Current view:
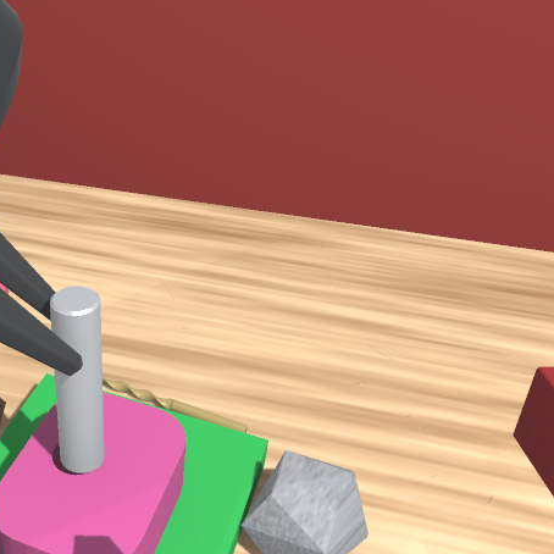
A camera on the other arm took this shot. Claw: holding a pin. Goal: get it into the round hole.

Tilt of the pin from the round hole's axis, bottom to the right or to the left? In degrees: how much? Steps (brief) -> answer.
Bottom at (82, 458)
50 mm back along its center line: (75, 300)
If it were straight, that would be at (76, 306)
The difference has a component of 1.0 px to the left
At about 4.45 px/mm, that's 1.0 / 4.45 = 0.2 mm
Its rear end leans asin(0.2 / 50) = 0° that way
=> 0°
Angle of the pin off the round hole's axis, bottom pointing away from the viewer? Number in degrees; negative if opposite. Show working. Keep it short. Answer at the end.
If it were straight, the pin would be seen about 41° from end-on
It's seen about 44° from end-on
Its rear end leans 44 - 41 = 3° away from the viewer, so its bottom points toward the viewer
=> -3
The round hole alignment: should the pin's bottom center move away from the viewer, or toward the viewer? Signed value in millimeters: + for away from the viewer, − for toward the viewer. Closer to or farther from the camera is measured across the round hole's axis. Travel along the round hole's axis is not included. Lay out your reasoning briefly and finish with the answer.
Bottom at (82, 458), round hole at (77, 455)
Gap along the axis ≈ 0.4 mm
Pushed straight in, it lands at (82, 459)
Its miss has a component of 4.2 px toward the viewer
Scale that way ≈ 2.93 px/mm
Offset = 4.2 / 2.93 = 1.4 mm
=> 1.4
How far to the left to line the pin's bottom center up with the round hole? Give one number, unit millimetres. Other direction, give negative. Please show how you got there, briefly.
Bottom at (82, 458), round hole at (77, 455)
Gap along the axis ≈ 0.4 mm
Pushed straight in, it lands at (82, 459)
Its miss has a component of 5.2 px to the right
Scale that way ≈ 3.82 px/mm
Offset = 5.2 / 3.82 = 1.4 mm
=> 1.4
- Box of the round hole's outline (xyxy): [52, 436, 102, 475]
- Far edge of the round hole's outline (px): (76, 436)
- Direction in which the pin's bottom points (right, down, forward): [0.02, 0.84, 0.54]
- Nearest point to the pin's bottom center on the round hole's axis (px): (77, 454)
